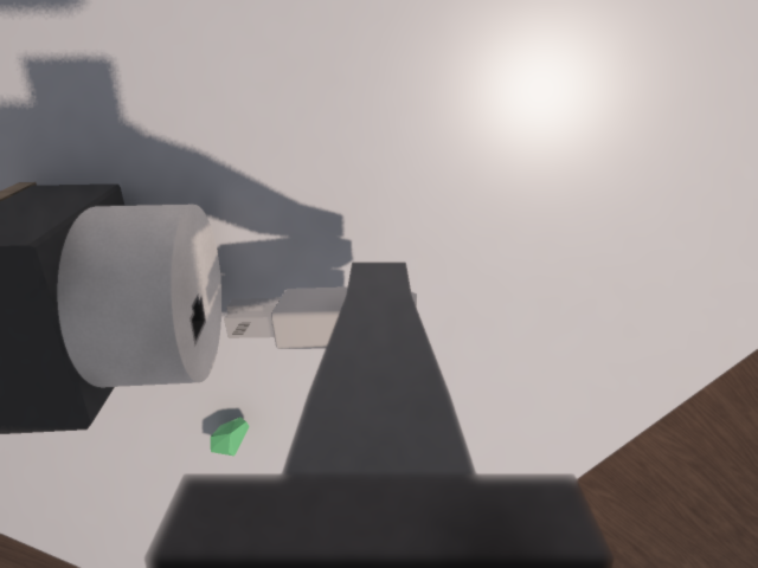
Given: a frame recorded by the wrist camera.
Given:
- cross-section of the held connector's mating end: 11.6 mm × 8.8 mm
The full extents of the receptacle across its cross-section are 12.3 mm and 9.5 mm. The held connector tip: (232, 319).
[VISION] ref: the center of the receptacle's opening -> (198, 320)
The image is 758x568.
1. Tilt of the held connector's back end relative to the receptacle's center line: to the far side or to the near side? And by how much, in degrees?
10° to the near side
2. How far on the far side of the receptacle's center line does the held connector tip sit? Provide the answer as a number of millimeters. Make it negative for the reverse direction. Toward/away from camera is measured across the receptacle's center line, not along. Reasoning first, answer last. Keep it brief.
Tip at (232, 319), receptacle at (198, 320)
Gap along the axis ≈ 10.2 mm
Pushed straight in, it lands at (197, 320)
Its miss has a component of 0.7 px to the near side
Scale that way ≈ 0.95 px/mm
Offset = 0.7 / 0.95 = 0.7 mm
So: -0.7
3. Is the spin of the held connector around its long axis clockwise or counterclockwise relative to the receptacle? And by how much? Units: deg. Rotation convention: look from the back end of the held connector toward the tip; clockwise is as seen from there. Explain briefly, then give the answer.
Across its tip, its midline runs from (229, 305) to (234, 331)
Matched to the receptacle, that would run from (229, 306) to (235, 331)
So it's rolled about 2° clockwise
So: 2° clockwise
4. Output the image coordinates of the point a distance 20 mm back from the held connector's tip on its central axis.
(297, 317)
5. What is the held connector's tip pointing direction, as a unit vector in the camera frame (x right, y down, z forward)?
[-0.99, 0.03, 0.10]
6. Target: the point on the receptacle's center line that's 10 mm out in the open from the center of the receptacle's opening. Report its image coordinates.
(232, 318)
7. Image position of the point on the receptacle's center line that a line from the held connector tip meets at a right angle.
(232, 318)
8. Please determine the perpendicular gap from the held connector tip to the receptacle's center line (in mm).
0.8
